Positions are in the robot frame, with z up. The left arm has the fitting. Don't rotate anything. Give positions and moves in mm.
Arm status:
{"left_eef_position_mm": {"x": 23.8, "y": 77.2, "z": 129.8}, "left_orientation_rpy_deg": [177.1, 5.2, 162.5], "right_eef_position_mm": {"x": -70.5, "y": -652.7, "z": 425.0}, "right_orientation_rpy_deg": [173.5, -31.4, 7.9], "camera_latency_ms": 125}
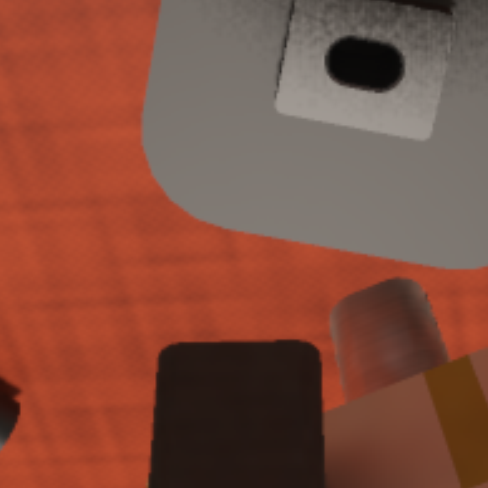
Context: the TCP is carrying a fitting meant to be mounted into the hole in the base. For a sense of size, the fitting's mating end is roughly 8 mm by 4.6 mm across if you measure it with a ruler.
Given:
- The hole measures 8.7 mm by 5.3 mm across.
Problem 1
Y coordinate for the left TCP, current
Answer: 77.2
